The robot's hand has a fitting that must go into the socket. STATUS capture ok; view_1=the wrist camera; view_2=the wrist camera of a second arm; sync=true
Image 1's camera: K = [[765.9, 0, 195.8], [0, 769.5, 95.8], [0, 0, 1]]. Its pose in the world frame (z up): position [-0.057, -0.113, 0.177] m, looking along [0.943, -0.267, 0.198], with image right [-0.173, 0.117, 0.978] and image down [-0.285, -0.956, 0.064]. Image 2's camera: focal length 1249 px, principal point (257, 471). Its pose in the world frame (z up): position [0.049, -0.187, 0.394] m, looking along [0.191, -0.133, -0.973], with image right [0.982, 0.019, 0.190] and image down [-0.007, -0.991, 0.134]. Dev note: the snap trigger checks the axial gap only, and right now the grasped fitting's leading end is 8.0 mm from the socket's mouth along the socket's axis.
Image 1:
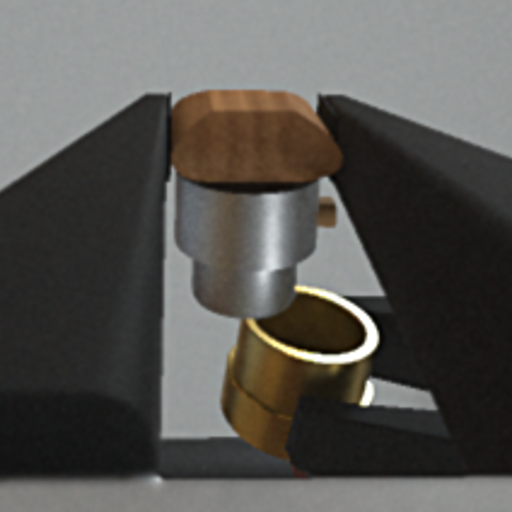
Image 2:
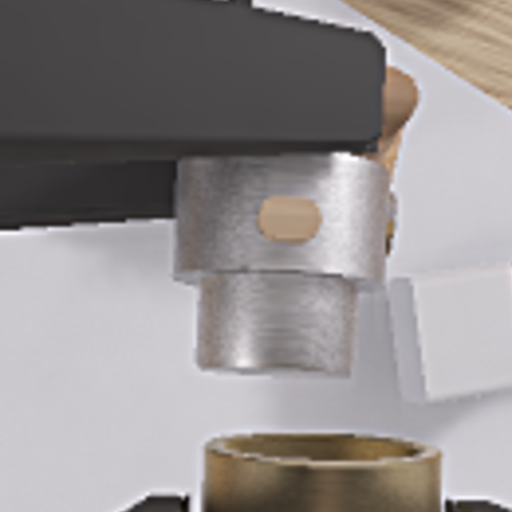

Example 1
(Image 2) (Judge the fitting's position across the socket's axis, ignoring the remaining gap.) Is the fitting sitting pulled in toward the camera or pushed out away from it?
Pushed out away from the camera, 16.4 mm.
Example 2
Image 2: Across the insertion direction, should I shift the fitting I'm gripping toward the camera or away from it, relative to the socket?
I should shift it toward the camera.
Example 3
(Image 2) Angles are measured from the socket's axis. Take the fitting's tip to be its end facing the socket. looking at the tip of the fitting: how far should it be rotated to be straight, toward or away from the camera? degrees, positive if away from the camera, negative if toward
+7°
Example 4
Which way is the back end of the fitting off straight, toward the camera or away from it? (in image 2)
Away from the camera, by 7°.
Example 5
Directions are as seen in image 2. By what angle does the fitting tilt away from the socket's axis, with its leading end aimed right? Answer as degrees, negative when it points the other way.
-1
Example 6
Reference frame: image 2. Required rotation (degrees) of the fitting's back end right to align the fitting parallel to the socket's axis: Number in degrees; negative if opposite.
-1
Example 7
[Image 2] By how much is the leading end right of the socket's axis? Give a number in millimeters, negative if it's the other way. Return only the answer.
-6.7
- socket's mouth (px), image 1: (309, 320)
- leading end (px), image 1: (243, 293)
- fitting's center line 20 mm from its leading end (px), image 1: (246, 205)
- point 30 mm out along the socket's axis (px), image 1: (334, 197)
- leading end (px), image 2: (274, 372)
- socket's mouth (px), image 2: (322, 445)
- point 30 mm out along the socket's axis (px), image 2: (330, 209)
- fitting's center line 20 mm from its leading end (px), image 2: (281, 230)
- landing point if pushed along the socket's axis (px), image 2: (273, 429)
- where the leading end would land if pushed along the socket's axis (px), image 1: (237, 326)
